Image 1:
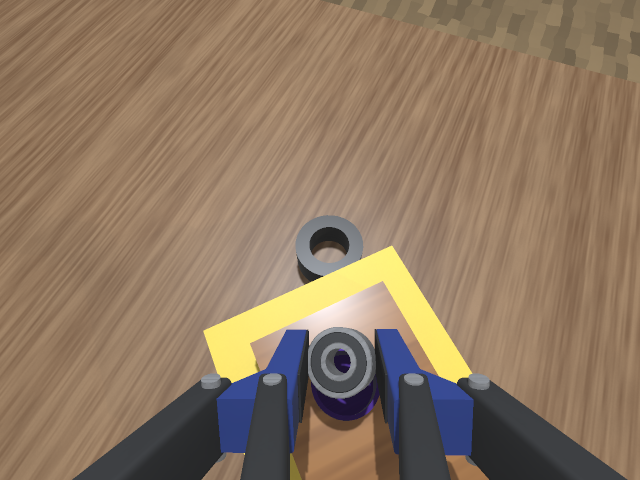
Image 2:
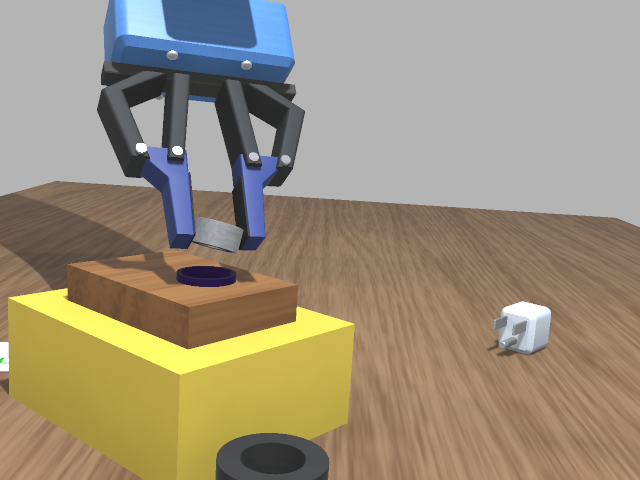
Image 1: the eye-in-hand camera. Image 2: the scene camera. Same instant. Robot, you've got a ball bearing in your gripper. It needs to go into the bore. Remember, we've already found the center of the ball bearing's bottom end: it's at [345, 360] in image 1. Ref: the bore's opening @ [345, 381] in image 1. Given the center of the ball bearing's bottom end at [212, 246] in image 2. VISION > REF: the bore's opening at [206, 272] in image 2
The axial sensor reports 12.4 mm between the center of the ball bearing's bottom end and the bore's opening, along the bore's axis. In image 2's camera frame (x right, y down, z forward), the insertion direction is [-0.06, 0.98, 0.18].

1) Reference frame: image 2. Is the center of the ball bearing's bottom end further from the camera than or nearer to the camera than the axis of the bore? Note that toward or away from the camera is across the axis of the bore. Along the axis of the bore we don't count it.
Nearer

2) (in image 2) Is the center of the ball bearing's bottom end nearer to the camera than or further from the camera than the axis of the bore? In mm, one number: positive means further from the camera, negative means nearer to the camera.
-5.3

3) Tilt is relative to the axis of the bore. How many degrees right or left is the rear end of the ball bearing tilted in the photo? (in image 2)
13° right.

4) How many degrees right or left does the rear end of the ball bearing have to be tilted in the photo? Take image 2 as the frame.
13° left.

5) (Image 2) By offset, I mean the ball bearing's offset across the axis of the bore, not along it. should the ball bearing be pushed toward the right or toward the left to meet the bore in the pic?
toward the left

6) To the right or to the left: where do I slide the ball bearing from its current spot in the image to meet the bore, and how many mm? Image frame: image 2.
To the left, 2.1 mm

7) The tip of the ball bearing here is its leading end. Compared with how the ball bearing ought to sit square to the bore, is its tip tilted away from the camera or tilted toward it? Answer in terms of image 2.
Toward it

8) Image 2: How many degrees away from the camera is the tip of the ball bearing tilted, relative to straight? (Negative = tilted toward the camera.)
-15°

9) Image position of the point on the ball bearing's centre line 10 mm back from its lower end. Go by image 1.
[338, 361]

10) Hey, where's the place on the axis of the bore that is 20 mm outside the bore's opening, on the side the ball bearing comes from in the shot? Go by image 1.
[349, 375]

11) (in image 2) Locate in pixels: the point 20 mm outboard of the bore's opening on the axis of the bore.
[208, 226]

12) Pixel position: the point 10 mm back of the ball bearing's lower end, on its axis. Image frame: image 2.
[218, 224]

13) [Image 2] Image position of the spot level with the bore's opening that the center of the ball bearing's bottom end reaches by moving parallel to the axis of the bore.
[211, 275]

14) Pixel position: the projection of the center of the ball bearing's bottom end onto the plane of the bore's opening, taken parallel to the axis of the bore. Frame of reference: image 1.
[343, 365]

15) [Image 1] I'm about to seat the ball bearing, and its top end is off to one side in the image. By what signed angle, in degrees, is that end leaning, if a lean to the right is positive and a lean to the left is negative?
-16°

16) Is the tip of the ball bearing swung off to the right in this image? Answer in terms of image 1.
Yes.
